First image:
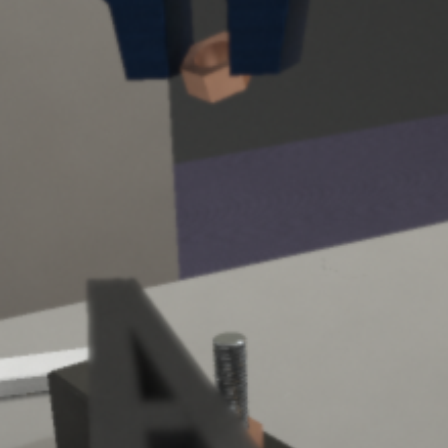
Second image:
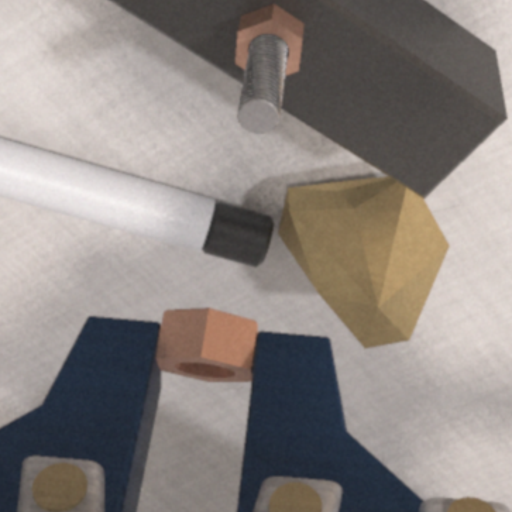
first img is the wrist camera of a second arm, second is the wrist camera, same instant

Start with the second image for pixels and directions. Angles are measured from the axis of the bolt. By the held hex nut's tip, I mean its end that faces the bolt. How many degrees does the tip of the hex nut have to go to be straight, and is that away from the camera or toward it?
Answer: 30°, away from the camera
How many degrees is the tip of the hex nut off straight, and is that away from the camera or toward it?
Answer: 30°, toward the camera
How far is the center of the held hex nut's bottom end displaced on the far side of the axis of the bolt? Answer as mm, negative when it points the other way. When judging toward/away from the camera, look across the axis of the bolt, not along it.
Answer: -3.2
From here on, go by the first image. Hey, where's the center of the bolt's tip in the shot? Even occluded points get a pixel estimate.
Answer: (229, 338)
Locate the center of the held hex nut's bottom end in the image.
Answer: (222, 81)
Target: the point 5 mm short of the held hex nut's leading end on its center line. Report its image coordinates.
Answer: (214, 54)
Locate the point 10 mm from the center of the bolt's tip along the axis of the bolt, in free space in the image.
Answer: (227, 284)
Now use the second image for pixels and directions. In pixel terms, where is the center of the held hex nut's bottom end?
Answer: (212, 321)
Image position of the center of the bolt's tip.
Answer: (258, 117)
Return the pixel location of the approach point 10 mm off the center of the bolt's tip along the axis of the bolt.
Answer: (251, 160)
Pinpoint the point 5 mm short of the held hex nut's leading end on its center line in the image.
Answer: (205, 369)
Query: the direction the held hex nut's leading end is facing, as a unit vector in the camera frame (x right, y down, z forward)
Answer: [0.11, -0.90, 0.42]
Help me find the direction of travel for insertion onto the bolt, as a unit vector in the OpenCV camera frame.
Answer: [0.03, -0.58, 0.81]
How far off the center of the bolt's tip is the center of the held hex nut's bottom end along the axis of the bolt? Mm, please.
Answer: 42.8 mm
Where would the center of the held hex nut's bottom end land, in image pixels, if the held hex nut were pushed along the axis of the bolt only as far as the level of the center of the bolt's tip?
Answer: (250, 96)
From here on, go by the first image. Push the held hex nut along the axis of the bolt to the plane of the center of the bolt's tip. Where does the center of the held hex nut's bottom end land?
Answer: (230, 330)
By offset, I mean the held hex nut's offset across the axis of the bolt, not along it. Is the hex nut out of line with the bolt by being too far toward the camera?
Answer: No
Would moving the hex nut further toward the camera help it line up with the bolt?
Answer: Yes
